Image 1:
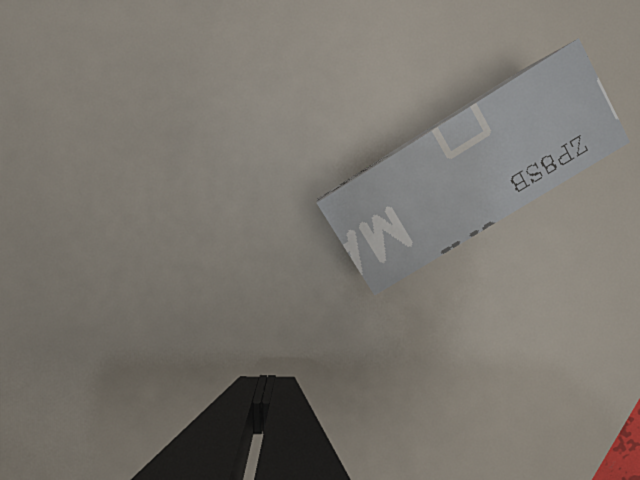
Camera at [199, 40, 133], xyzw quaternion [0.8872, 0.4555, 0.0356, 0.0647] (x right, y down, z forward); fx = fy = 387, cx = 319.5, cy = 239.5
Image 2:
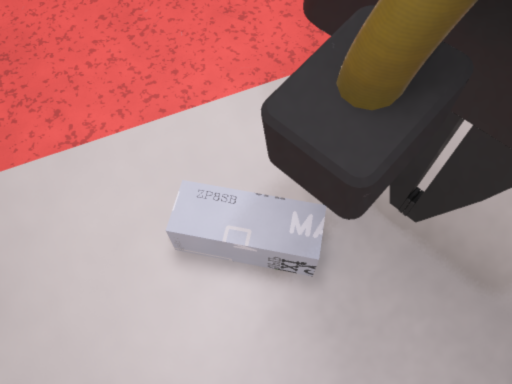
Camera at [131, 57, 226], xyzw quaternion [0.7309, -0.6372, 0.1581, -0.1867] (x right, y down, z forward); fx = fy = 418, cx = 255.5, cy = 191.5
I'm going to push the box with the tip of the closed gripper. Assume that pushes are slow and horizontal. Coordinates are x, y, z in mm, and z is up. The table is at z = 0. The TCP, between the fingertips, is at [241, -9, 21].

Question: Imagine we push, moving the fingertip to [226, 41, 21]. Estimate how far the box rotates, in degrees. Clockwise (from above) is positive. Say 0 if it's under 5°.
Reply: 0

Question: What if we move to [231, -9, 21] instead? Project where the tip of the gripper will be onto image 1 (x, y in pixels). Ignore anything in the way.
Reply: [248, 364]

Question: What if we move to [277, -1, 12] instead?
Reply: [353, 438]
